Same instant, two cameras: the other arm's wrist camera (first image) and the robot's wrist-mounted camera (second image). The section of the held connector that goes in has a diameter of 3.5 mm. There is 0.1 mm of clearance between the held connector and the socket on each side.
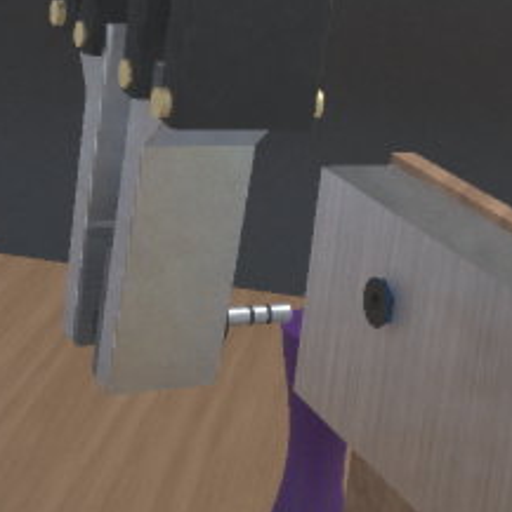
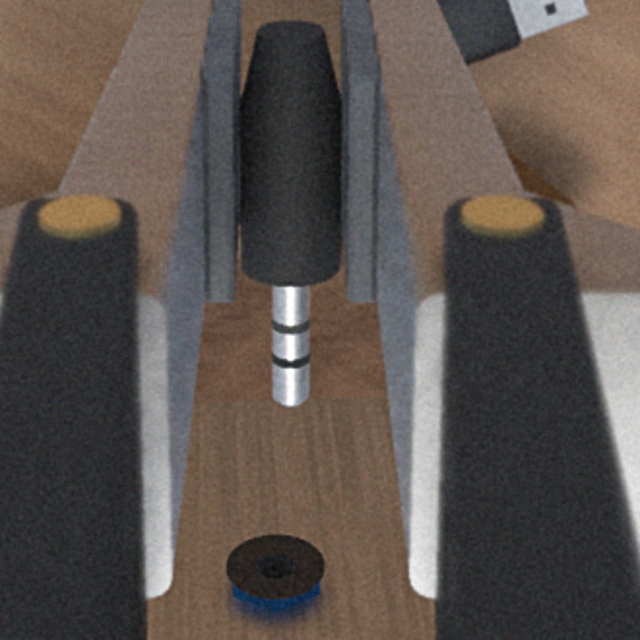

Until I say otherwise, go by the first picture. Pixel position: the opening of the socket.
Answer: (375, 302)
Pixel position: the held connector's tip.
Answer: (289, 312)
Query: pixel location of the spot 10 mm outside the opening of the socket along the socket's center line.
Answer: (328, 306)
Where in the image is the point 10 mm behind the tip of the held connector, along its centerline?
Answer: (239, 316)
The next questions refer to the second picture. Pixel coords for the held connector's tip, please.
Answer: (291, 399)
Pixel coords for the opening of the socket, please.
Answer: (275, 566)
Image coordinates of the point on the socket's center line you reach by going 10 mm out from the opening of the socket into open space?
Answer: (275, 475)
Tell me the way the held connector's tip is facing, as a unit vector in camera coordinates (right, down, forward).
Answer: [0.00, 0.97, 0.26]
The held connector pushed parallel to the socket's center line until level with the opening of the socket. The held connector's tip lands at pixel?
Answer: (291, 556)
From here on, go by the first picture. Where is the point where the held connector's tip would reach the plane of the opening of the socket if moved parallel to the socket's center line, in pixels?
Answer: (370, 306)
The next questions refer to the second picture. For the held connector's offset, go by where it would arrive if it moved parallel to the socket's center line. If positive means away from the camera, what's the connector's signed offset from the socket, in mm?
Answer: +1 mm
